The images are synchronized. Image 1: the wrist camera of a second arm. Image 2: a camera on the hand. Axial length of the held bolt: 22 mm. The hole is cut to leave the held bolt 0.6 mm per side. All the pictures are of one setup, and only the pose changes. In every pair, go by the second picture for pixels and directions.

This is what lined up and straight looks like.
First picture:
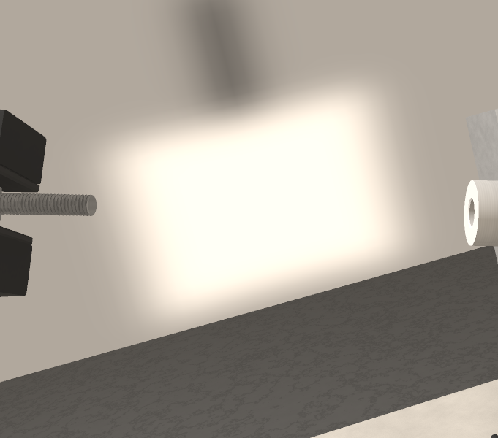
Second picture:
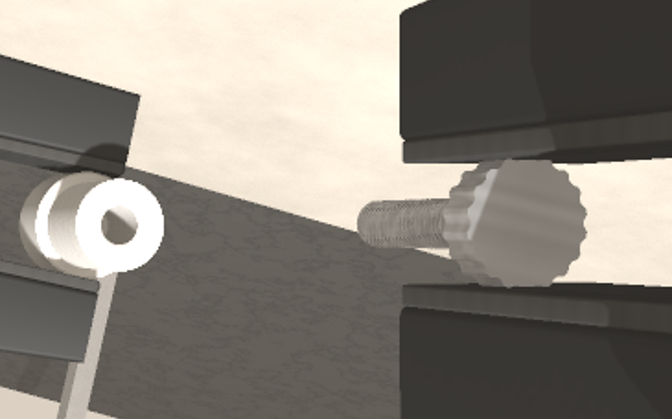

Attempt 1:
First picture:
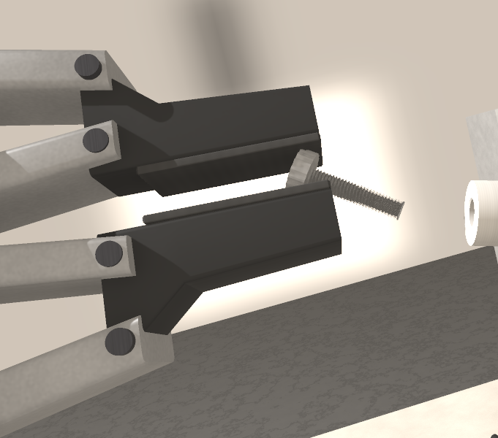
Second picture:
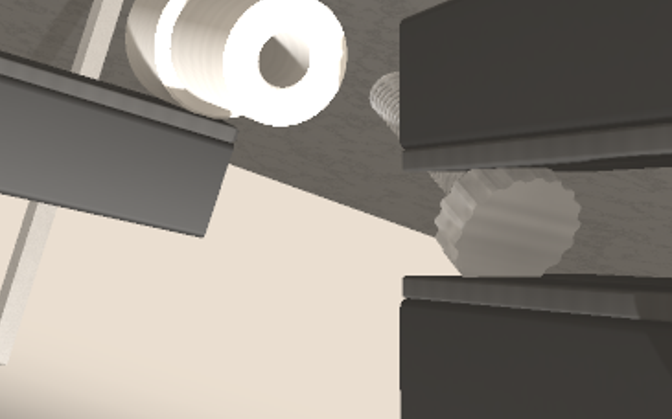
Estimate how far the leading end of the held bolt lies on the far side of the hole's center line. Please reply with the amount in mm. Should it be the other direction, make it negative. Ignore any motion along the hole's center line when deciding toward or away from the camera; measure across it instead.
4
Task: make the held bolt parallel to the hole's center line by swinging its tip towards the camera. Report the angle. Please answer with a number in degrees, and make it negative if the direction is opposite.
-5
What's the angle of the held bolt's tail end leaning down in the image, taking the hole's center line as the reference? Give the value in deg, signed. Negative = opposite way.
20
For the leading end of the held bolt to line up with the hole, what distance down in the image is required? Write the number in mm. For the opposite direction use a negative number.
0

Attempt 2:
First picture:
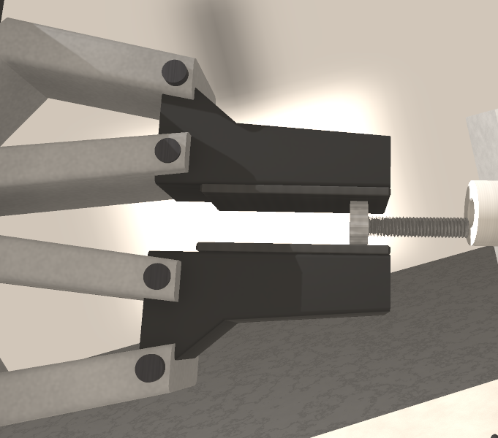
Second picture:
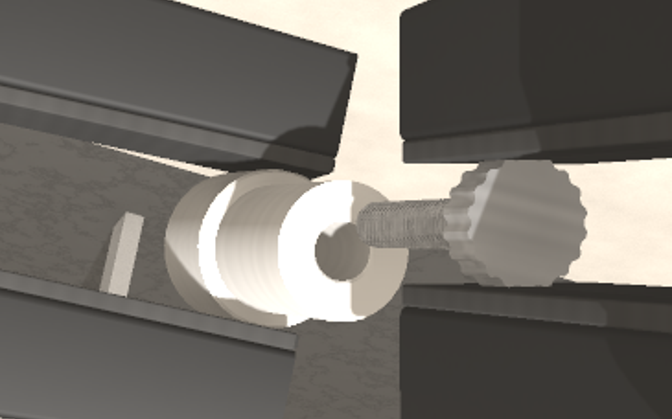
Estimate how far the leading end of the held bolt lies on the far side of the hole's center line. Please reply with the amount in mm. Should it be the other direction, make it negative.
3
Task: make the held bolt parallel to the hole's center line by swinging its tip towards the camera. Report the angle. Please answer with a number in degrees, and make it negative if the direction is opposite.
0
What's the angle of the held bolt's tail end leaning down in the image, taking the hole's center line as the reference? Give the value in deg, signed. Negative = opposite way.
0
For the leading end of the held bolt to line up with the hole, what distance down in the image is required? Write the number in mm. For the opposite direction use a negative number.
2

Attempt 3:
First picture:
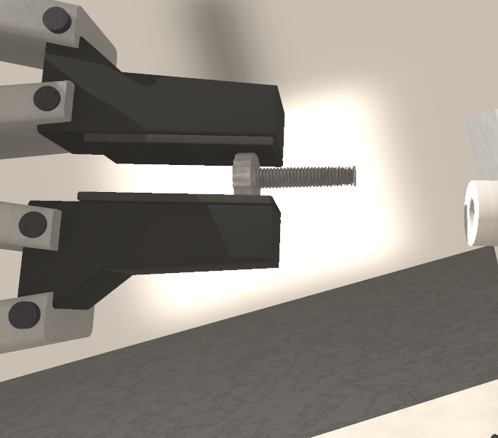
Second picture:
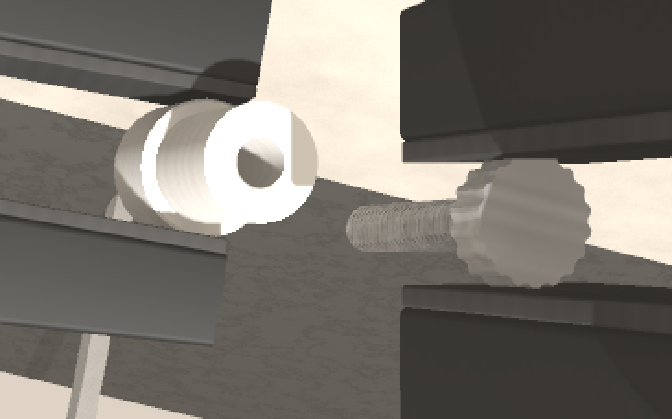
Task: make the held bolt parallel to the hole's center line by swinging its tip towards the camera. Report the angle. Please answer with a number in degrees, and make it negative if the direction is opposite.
-4
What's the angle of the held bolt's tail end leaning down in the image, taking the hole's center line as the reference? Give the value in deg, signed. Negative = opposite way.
-1
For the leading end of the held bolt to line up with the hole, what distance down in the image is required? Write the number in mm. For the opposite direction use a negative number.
-7
